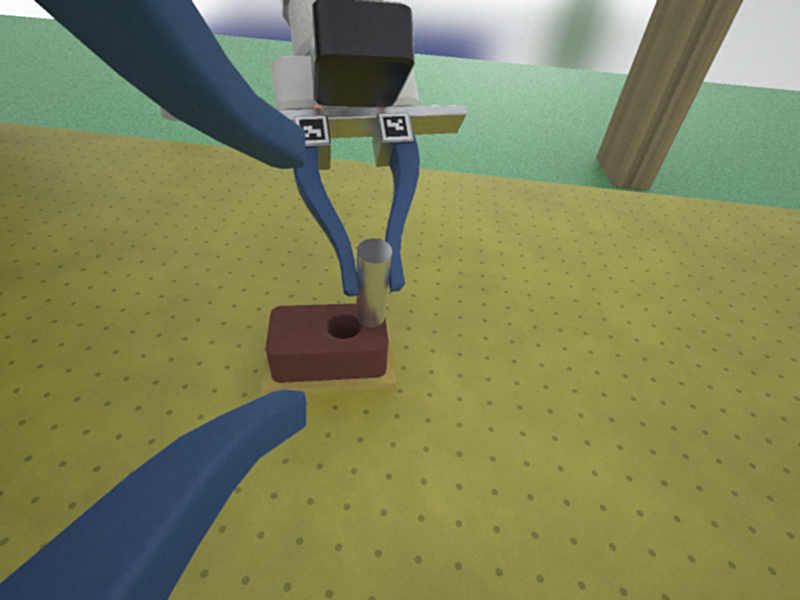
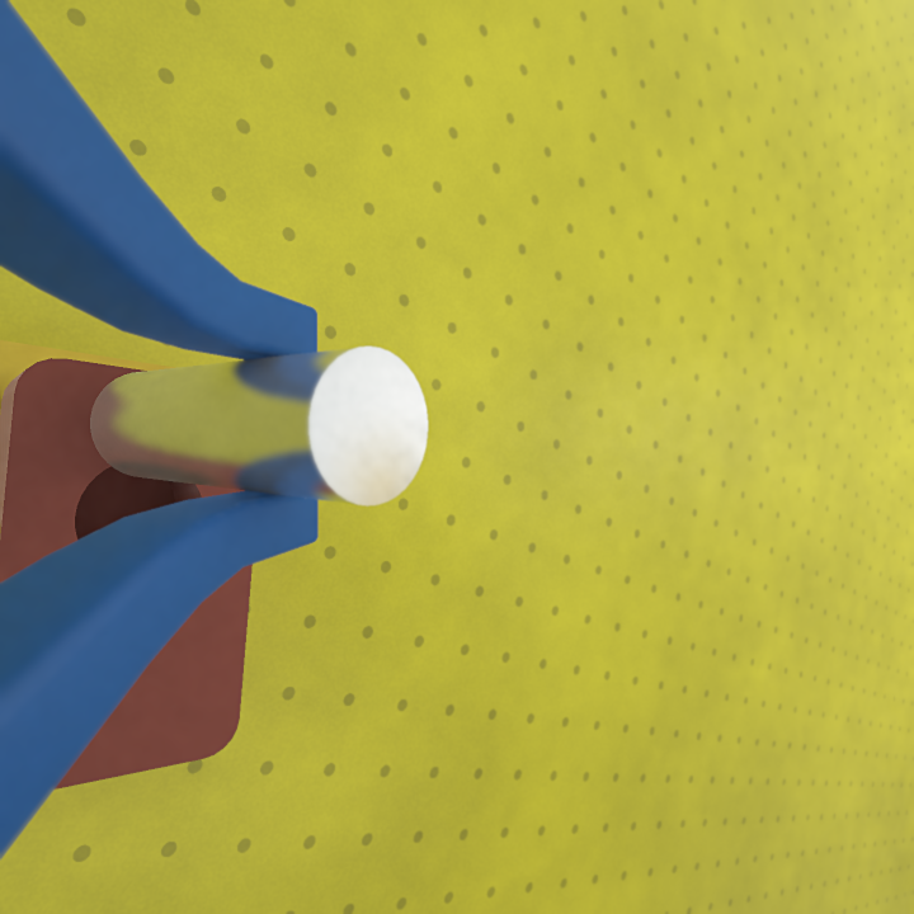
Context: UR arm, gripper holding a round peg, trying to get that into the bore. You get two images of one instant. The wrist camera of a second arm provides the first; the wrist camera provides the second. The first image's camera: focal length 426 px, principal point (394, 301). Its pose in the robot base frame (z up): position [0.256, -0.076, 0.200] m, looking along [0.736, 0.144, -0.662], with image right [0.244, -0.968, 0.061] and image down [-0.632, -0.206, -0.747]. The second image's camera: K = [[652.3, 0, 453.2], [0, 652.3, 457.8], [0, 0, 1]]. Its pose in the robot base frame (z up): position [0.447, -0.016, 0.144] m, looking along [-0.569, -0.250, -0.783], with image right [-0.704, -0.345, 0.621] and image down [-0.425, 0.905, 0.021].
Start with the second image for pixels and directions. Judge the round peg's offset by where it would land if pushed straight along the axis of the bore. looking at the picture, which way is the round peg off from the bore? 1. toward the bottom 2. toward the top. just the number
2
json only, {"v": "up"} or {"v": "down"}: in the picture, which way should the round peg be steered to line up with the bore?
{"v": "down"}
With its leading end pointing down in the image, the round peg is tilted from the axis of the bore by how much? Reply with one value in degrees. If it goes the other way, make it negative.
-1
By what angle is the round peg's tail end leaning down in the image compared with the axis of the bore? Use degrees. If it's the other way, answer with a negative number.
+1
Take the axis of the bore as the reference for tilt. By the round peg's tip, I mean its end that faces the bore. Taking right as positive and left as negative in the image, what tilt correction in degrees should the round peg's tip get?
11°
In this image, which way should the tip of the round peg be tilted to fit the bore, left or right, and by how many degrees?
Right, 11 degrees
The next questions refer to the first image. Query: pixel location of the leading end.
(370, 315)
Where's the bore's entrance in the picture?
(343, 326)
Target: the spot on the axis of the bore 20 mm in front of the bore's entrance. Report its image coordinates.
(343, 299)
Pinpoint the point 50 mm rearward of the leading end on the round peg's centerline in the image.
(374, 253)
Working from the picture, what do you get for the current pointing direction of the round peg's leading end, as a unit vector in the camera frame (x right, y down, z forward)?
[-0.08, 0.61, 0.79]
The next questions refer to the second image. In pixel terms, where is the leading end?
(146, 424)
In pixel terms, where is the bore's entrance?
(143, 518)
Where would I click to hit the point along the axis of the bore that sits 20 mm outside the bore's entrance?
(179, 531)
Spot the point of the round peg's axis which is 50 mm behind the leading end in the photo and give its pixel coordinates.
(360, 426)
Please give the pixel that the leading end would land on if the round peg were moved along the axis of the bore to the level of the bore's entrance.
(137, 425)
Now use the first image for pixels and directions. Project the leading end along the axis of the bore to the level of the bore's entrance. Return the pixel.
(370, 322)
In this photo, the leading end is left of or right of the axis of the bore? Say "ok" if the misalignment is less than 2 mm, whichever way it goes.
Right
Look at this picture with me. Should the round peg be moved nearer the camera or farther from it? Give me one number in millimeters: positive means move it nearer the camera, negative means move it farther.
+3 mm
